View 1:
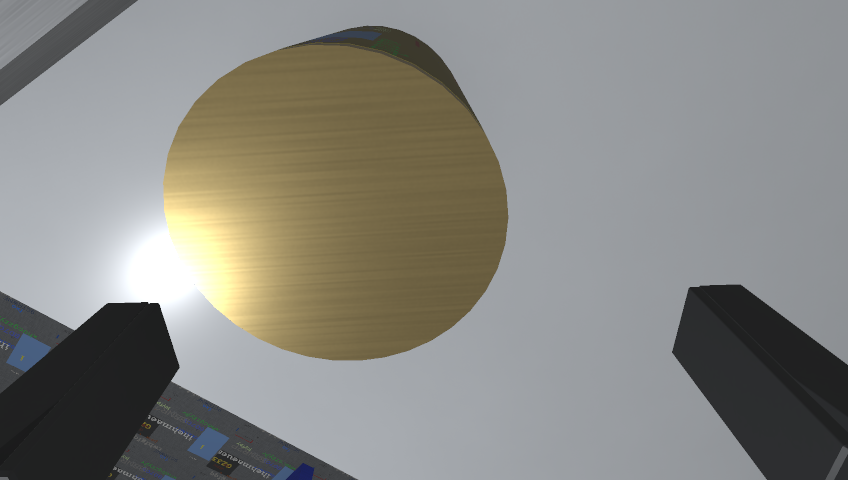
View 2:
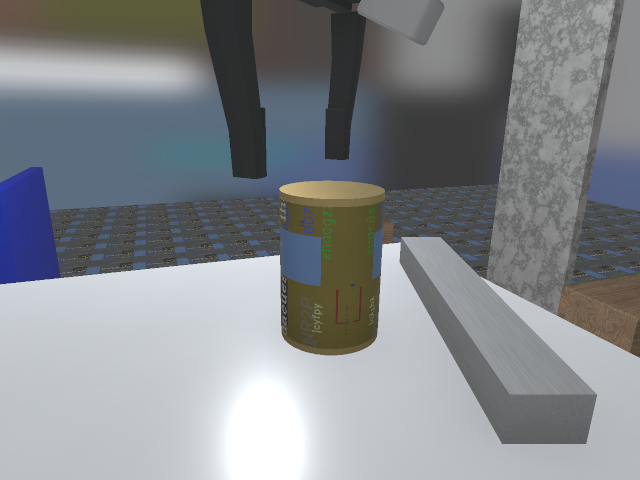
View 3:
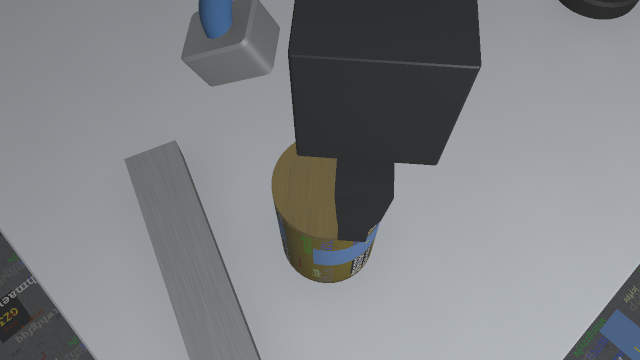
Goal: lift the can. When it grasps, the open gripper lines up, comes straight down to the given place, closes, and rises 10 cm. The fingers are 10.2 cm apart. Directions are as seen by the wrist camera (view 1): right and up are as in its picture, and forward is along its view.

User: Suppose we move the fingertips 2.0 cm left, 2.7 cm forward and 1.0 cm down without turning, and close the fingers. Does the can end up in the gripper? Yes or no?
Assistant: No

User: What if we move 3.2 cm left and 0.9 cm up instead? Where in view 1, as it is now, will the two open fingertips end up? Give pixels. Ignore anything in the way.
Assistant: (10, 291) and (518, 276)

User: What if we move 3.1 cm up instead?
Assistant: (171, 178) and (678, 163)
